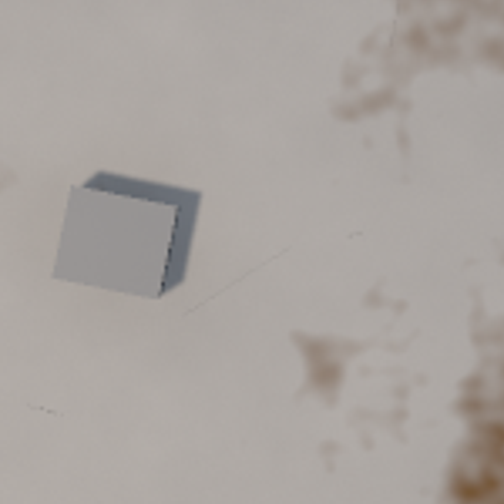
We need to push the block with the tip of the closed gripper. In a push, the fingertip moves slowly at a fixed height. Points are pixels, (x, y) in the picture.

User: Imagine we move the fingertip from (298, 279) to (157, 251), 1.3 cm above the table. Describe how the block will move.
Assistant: It slides along with almost no turn.
